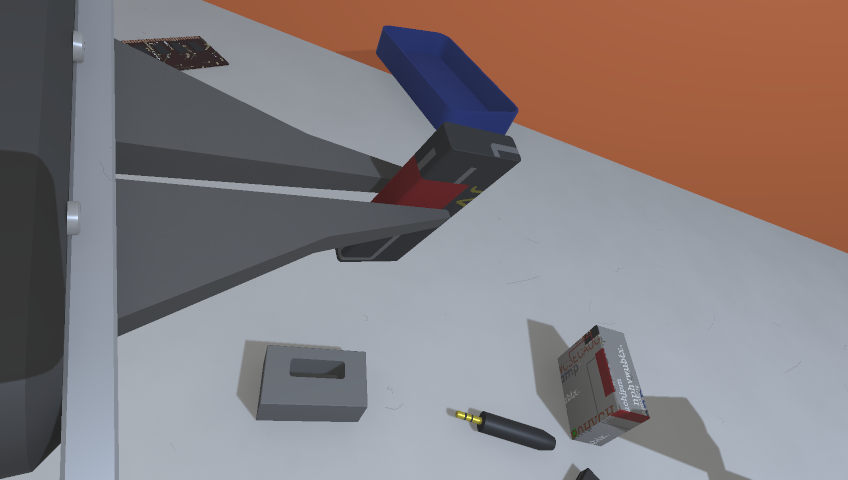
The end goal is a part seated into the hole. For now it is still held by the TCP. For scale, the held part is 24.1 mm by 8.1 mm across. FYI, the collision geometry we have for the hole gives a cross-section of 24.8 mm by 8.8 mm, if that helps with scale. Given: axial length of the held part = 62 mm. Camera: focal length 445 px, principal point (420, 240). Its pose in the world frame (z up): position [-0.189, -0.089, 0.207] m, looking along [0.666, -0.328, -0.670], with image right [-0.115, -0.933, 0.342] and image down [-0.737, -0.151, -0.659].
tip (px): (367, 251)
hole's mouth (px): (318, 368)
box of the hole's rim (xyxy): [289, 357, 345, 379]
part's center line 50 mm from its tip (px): (454, 170)
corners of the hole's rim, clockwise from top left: (290, 357), (345, 361), (345, 379), (289, 376)
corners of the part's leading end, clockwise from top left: (332, 239), (393, 240), (398, 261), (337, 262)
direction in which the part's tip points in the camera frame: [-0.55, 0.44, 0.71]
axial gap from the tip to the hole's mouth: 77.8 mm
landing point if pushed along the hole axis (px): (322, 359)
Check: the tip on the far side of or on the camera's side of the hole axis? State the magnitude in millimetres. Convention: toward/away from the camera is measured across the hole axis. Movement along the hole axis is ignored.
far side, 5.0 mm
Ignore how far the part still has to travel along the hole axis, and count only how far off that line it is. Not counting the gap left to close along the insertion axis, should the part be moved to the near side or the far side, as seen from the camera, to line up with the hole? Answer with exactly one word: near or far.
near
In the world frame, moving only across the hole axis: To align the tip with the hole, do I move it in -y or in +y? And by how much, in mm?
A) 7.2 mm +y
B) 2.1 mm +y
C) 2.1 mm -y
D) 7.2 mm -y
B
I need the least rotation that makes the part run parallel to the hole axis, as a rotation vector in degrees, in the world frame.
[-12, 12, 0]
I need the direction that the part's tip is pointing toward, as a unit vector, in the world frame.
[0.21, 0.21, -0.95]
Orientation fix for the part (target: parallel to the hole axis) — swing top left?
yes
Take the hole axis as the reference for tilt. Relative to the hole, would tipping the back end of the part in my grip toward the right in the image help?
No
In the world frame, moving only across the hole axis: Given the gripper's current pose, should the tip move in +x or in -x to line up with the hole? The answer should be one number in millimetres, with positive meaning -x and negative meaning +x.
4.6
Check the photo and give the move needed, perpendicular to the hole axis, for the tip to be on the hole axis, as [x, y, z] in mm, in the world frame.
[-4.6, 2.1, 0.0]
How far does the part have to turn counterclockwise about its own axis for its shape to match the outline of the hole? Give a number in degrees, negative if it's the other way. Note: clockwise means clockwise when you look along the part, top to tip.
-17
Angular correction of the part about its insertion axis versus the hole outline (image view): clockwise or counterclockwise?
clockwise
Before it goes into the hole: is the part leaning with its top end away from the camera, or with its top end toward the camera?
toward
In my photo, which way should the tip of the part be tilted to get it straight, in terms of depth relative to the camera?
Toward the camera
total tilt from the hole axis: 17°
